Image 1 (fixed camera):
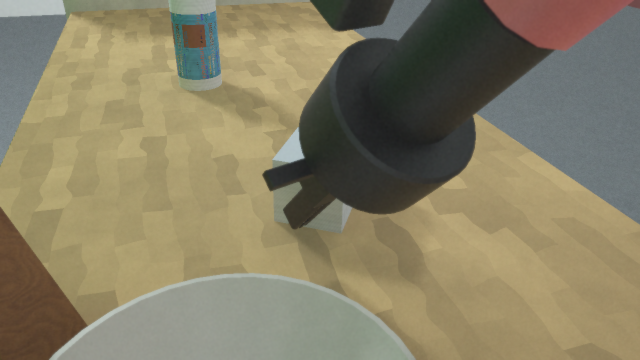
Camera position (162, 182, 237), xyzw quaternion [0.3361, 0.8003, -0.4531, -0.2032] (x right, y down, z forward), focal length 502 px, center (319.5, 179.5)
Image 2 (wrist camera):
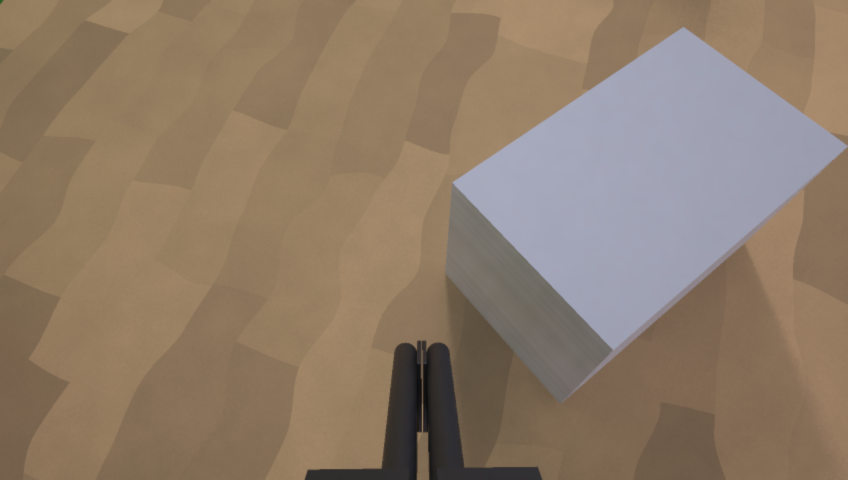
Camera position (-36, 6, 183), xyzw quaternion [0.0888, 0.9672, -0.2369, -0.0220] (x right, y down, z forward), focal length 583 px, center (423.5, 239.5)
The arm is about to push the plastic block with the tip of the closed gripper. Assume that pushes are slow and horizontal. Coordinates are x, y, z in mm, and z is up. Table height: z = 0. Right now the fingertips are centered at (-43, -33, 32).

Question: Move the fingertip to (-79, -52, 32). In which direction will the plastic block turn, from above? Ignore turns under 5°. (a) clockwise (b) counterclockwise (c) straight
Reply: c

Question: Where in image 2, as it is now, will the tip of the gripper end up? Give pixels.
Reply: (535, 283)

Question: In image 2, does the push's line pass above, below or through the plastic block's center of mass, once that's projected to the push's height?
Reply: Through it

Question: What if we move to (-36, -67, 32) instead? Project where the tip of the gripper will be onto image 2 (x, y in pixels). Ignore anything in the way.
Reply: (374, 260)

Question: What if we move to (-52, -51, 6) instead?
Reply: (439, 332)
